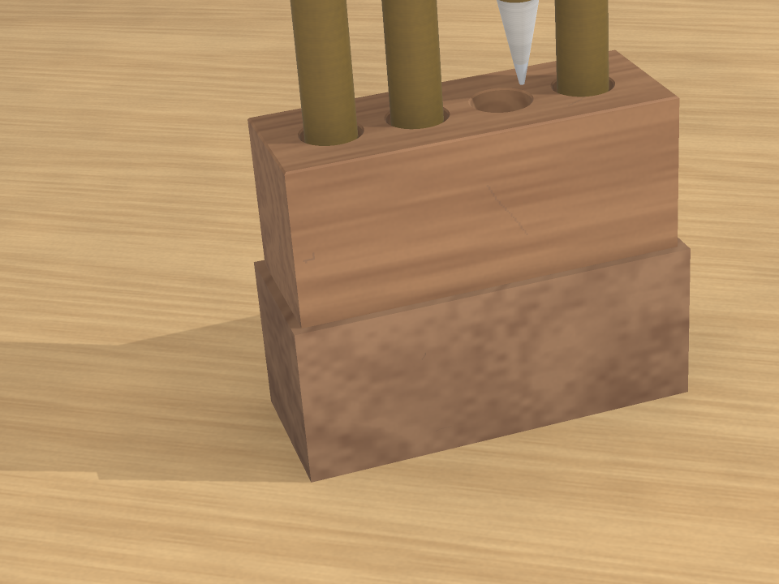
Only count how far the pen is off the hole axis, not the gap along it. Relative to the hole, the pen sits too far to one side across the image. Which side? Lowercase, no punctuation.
right

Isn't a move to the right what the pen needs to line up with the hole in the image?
No

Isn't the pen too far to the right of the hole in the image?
Yes

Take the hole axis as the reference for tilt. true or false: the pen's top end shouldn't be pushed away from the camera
false

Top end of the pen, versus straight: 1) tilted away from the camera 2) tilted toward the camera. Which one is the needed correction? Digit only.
1

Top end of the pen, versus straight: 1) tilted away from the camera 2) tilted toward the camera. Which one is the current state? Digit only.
2

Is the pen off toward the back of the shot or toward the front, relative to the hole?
Toward the back

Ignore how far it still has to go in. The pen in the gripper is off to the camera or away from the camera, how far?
Away from the camera, 3.1 mm.
